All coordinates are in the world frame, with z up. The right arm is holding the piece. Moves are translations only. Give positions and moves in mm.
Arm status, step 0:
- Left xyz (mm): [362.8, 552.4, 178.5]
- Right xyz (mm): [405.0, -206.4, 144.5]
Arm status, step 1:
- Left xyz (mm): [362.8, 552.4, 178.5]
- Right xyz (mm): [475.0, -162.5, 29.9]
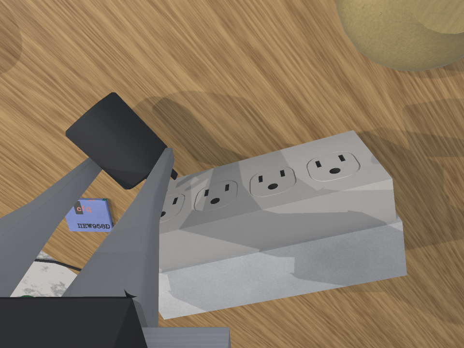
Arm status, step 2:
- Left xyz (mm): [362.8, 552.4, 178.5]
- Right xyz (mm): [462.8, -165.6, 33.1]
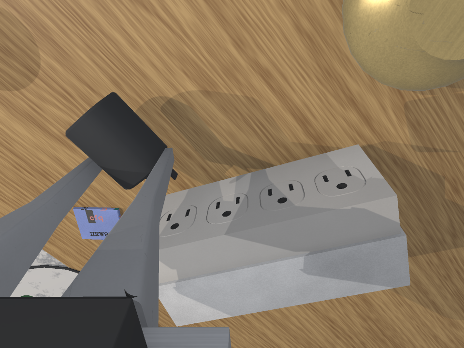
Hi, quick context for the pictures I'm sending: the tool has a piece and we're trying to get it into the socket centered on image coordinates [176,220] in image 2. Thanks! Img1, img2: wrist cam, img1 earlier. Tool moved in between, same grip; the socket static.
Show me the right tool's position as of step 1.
[475.0, -162.5, 29.9]

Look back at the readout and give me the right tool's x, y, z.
[462.8, -165.6, 33.1]
